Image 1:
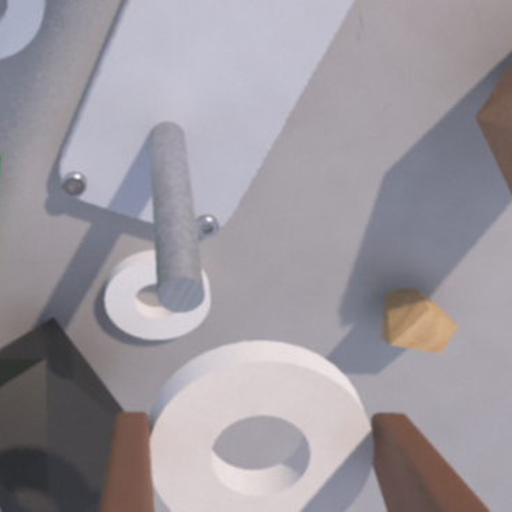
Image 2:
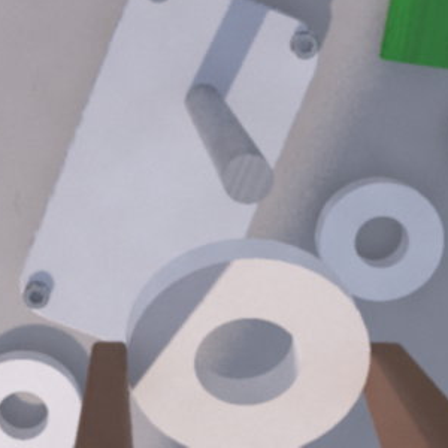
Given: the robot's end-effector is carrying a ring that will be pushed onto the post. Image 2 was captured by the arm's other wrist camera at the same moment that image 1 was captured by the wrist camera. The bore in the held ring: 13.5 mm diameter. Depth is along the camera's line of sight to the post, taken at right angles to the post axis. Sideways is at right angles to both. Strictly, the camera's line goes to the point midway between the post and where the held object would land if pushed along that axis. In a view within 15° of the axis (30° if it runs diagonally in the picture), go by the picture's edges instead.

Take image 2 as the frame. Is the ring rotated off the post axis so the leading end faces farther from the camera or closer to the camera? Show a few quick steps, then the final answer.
If it were straight, the ring would be seen about 30° from end-on
It's seen about 40° from end-on
Its rear end leans 40 - 30 = 10° farther from the camera, so its leading end points closer to the camera
Final answer: Closer

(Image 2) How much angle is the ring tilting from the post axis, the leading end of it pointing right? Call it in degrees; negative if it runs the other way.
5

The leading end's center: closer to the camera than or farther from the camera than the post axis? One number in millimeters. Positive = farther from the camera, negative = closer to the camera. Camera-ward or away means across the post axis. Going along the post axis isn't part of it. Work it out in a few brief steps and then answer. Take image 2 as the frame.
Image 2: leading end at (241, 337), post at (248, 179)
Image 1: leading end at (254, 431), post at (180, 295)
Let g be the gap along the axis, d the offset away from image 2's camera, and s the offset to the right in image 2
s ≈ -10.8 mm
In image 2 it looks 17.0 mm out along the axis: 0.37 g + 0.93 d + 0.09 s = 17.0
In image 1 it looks 19.3 mm out along the axis: 0.68 g - 0.69 d + 0.23 s = 19.3
Solving: g = 36.8 mm, d = 4.7 mm
Final answer: 4.7
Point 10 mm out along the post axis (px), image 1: (184, 334)
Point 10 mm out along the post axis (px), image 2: (260, 199)
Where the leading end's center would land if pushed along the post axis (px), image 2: (202, 228)
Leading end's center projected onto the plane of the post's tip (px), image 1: (225, 259)

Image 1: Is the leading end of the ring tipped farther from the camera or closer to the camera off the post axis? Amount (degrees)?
11 degrees farther

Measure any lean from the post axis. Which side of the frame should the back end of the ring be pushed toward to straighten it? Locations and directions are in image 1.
Left

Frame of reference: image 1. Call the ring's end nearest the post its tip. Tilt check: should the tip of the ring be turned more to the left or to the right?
right
